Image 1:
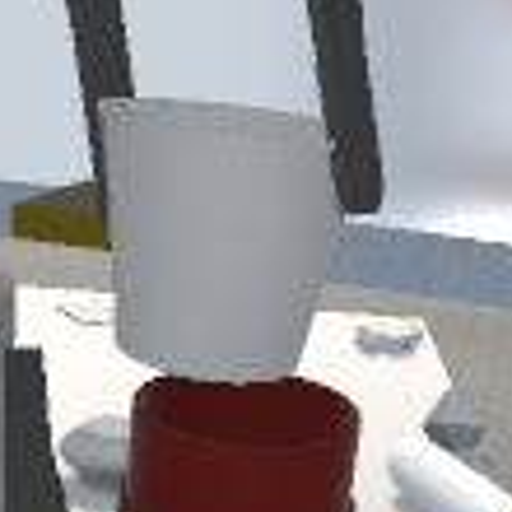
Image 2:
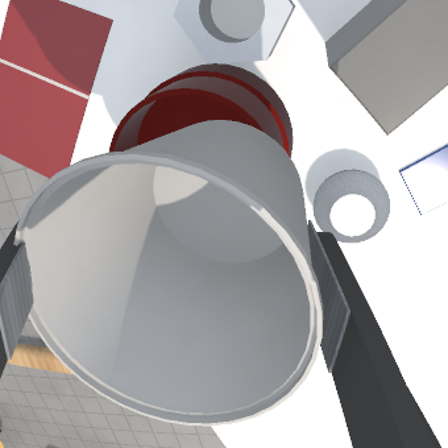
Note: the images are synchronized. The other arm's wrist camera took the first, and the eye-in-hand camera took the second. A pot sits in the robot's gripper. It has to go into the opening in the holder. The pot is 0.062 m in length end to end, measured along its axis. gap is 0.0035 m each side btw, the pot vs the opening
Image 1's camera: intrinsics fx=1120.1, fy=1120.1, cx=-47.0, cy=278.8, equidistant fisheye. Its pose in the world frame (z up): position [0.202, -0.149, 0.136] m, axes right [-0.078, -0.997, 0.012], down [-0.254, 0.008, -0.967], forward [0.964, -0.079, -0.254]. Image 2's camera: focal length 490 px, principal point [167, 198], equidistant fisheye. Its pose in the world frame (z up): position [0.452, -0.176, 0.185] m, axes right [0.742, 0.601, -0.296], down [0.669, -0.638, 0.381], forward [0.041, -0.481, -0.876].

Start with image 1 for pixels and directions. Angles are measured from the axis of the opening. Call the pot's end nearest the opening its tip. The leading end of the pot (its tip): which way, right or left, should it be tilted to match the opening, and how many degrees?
Right, 3°

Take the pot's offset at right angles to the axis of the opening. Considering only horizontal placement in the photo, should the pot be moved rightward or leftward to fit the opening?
It should be moved rightward.

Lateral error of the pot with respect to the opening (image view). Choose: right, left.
Left

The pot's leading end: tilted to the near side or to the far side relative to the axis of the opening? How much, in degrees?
0°

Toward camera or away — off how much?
8.3 mm away from the camera.
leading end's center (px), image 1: [206, 349]
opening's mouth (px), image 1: [247, 404]
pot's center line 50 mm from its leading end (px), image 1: [230, 162]
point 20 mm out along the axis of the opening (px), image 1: [254, 330]
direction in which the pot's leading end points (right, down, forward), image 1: [-0.07, 0.96, 0.27]
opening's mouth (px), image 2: [189, 176]
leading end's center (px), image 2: [225, 196]
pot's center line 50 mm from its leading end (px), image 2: [171, 284]
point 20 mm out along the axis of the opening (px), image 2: [172, 198]
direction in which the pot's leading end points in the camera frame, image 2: [0.34, -0.40, 0.85]
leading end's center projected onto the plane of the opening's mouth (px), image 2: [231, 183]
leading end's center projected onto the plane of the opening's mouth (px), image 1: [203, 389]
